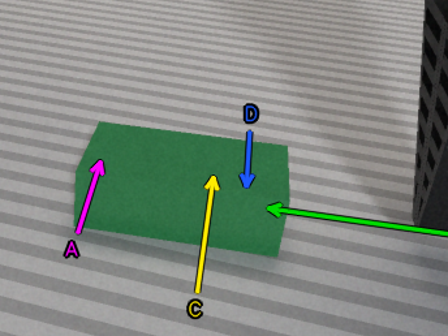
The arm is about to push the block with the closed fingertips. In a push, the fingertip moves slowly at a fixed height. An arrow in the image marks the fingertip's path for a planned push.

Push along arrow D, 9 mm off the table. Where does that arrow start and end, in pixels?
From (249, 132) to (246, 185)

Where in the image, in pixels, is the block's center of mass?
(182, 185)

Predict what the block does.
It slides, and turns clockwise by about 25° (seen from above).
